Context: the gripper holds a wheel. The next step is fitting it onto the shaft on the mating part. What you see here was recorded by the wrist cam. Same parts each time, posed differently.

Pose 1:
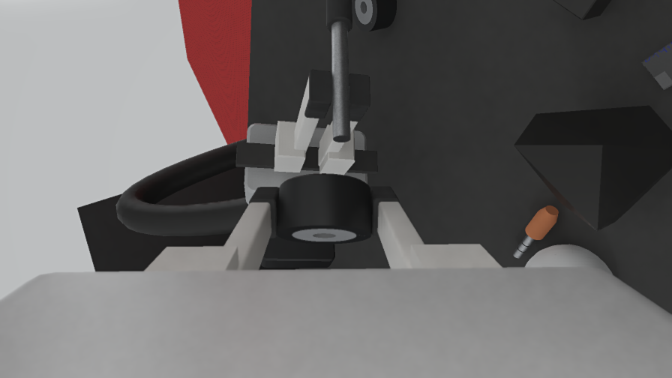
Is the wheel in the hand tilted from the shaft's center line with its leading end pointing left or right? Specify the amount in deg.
right, 1°
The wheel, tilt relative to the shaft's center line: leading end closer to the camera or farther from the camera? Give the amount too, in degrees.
farther, 2°
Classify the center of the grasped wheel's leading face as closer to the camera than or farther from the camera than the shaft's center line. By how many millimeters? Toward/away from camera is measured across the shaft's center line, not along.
closer, 1.5 mm
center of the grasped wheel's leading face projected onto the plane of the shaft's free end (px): [324, 137]
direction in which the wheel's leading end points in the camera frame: [0.01, -0.95, 0.32]

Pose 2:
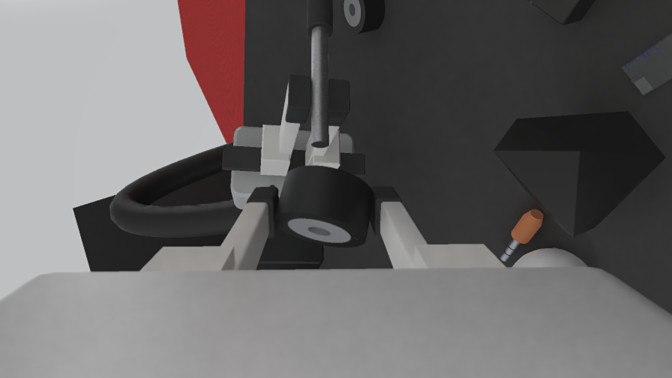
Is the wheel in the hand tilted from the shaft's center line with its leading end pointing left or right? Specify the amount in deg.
right, 13°
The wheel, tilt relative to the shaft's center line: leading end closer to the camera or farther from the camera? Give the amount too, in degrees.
farther, 8°
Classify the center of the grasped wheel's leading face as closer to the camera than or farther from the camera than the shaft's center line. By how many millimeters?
closer, 1.6 mm
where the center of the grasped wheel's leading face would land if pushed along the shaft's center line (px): [329, 143]
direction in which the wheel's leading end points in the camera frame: [0.21, -0.89, 0.41]

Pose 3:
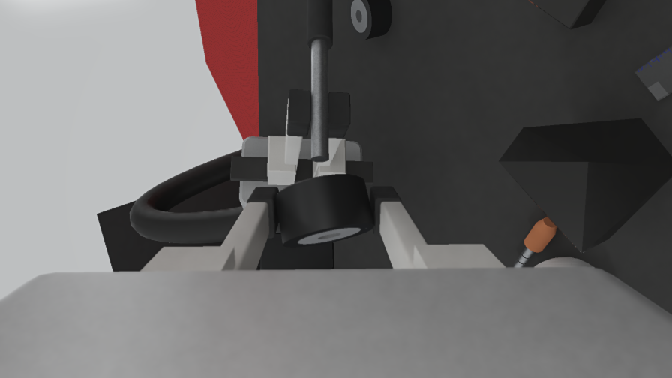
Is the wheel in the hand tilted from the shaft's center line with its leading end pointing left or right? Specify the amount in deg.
left, 11°
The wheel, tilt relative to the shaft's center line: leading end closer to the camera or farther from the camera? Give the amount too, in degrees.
0°
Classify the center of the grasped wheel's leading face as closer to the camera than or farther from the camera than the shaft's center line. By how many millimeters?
closer, 3.4 mm
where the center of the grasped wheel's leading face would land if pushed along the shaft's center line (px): [319, 156]
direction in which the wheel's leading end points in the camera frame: [-0.20, -0.94, 0.27]

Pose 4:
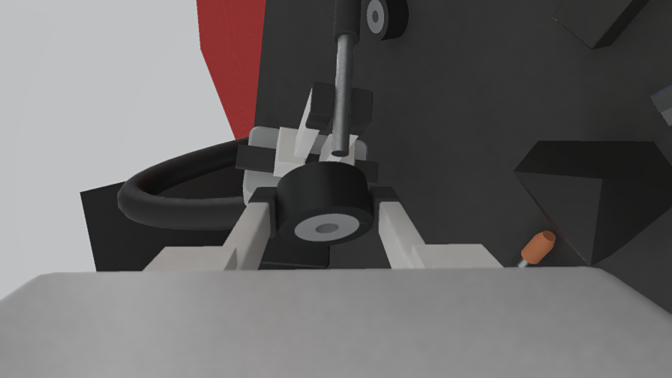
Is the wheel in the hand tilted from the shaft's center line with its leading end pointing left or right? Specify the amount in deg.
left, 10°
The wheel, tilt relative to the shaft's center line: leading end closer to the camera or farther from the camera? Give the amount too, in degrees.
farther, 14°
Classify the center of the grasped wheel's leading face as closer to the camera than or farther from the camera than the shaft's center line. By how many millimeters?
closer, 1.3 mm
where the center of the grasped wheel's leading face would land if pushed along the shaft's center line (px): [324, 151]
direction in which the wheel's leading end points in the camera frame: [-0.12, -0.86, 0.50]

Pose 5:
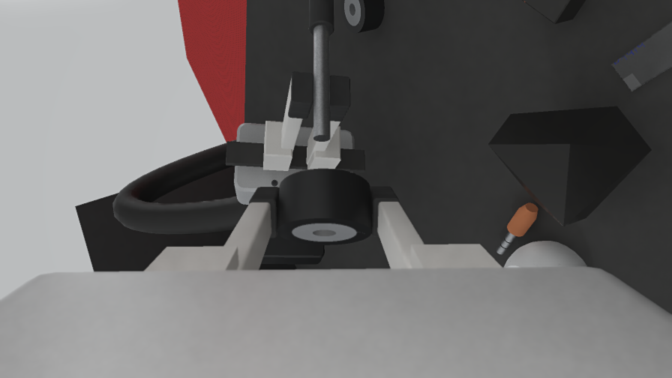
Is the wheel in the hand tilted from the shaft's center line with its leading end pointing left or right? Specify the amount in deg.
right, 1°
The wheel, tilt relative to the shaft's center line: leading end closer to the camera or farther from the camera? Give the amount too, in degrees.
farther, 6°
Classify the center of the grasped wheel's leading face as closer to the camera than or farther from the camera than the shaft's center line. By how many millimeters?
closer, 7.9 mm
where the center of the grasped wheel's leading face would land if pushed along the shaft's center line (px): [324, 131]
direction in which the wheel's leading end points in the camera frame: [0.00, -0.92, 0.40]

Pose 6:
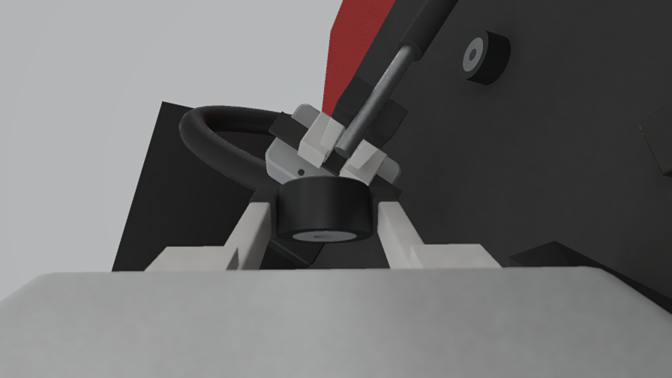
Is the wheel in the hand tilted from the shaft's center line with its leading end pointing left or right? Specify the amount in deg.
left, 32°
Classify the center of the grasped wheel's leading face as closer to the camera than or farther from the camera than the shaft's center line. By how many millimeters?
farther, 4.8 mm
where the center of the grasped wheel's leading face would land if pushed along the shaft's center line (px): [344, 158]
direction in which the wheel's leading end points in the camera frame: [-0.01, -0.96, 0.29]

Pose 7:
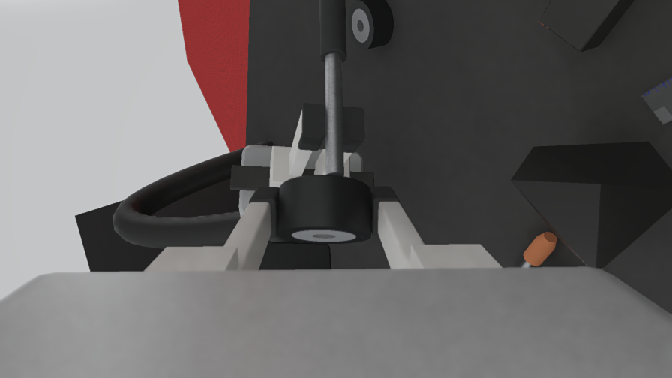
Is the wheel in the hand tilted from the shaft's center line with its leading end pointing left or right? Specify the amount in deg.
right, 2°
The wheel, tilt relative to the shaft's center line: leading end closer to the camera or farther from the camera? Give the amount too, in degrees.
farther, 1°
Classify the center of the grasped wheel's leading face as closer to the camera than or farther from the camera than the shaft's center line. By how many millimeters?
closer, 3.3 mm
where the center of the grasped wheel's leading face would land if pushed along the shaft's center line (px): [325, 173]
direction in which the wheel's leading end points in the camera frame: [0.02, -0.95, 0.30]

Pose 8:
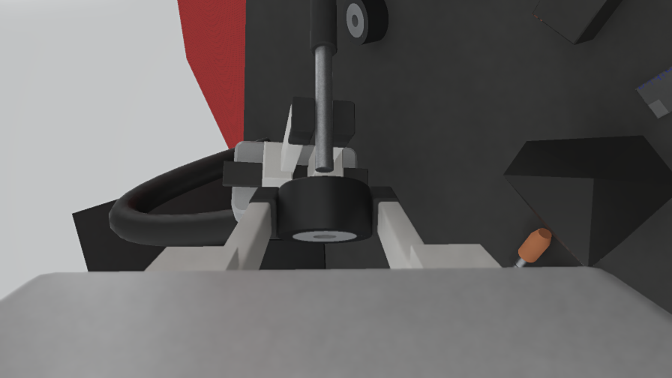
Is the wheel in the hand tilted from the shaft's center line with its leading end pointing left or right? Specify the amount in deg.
0°
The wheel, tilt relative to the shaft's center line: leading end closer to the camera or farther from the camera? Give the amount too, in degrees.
0°
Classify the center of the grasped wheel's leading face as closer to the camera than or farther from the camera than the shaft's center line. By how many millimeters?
0.0 mm
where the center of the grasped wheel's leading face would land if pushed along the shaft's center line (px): [324, 169]
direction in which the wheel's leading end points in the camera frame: [-0.01, -0.96, 0.29]
